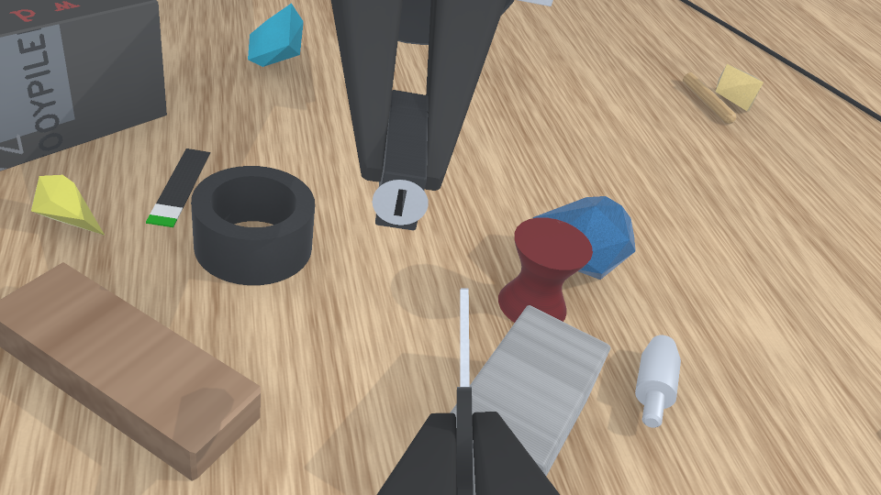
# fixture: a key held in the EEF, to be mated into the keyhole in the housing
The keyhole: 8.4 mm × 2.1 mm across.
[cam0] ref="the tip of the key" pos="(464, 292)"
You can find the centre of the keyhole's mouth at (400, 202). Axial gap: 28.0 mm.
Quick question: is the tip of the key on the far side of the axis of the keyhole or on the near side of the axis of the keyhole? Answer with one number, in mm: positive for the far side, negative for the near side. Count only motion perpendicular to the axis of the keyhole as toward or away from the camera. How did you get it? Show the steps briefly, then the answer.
Leading end at (464, 292), keyhole at (400, 202)
Gap along the axis ≈ 28.0 mm
Pushed straight in, it lands at (461, 217)
Its miss has a component of 14.2 px to the far side
Scale that way ≈ 3.15 px/mm
Offset = 14.2 / 3.15 = 4.5 mm
Answer: +4.5
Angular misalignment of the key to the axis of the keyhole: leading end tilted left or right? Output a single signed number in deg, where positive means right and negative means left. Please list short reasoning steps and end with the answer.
Leading end at (464, 292)
30 mm back along its center line: (465, 402)
If it were straight, that would be at (468, 394)
The difference has a component of 3.2 px left
At about 5.01 px/mm, that's 3.2 / 5.01 = 0.6 mm
Its rear end leans asin(0.6 / 30) = 1° that way, so its leading end points right
Answer: +1
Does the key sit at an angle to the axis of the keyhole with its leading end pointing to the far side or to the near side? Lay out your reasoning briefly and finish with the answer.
Leading end at (464, 292)
30 mm back along its center line: (465, 402)
If it were straight, that would be at (468, 394)
The difference has a component of 7.6 px to the far side
At about 3.24 px/mm, that's 7.6 / 3.24 = 2.3 mm
Its rear end leans asin(2.3 / 30) = 4° that way, so its leading end points to the near side
Answer: near side
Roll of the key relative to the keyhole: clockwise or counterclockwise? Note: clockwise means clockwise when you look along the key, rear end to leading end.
counterclockwise
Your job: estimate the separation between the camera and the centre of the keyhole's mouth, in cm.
19.6 cm
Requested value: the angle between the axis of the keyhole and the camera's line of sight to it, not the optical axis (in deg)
36
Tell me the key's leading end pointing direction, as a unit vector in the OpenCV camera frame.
[0.02, -0.70, 0.71]
